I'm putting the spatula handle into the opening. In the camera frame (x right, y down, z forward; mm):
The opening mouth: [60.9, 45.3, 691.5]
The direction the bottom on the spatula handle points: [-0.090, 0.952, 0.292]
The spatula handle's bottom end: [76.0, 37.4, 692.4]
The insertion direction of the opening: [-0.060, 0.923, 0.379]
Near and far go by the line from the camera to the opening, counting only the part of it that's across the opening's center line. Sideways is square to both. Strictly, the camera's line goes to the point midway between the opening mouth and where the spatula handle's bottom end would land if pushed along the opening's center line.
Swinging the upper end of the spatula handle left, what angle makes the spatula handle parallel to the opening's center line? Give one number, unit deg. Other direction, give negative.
1.0
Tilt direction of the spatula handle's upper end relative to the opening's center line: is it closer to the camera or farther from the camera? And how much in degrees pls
Farther, 5.5°
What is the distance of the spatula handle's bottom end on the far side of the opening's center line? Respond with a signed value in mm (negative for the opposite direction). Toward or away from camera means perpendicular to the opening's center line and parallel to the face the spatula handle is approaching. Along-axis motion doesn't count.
5.7
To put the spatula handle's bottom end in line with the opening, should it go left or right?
Left
